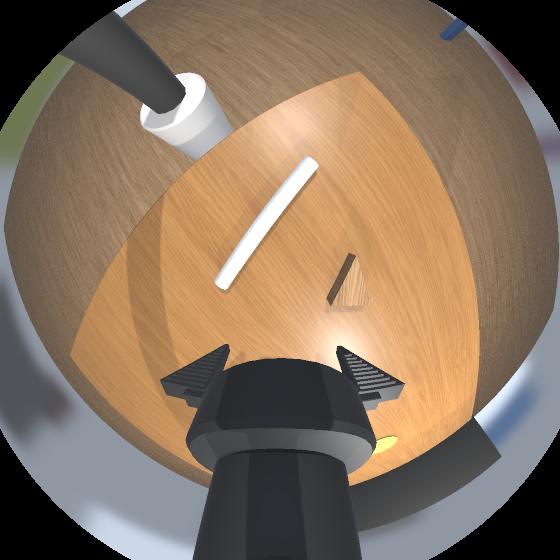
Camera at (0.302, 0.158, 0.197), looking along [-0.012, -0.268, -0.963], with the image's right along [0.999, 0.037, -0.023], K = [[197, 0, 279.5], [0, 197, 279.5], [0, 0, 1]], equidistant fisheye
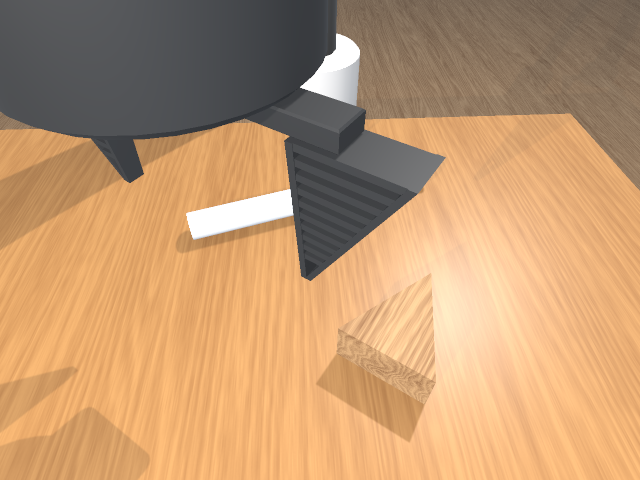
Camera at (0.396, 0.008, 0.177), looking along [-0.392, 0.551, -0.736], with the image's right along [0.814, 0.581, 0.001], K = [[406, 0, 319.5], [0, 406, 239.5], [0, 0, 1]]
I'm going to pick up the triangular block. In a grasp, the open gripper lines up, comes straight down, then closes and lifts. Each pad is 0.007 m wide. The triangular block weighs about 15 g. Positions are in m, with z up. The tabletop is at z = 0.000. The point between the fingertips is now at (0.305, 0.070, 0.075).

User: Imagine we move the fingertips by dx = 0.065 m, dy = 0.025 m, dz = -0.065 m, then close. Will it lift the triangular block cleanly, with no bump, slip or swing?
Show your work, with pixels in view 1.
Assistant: Open fingertips: (308, 293) and (381, 293)
Their height above the table: 0.010 m
Way in: clear.
The fingers overlap it by 0.013 m from their tips.
Width at the pads: 0.040 m
Once gripped, the pads press on it about 25° from head-on.
Weight: about 15 g
Center of mass: (350, 286), 0.008 m horizontally from the middle of where it's gripped
The pads can hold that.
Answer: Yes.
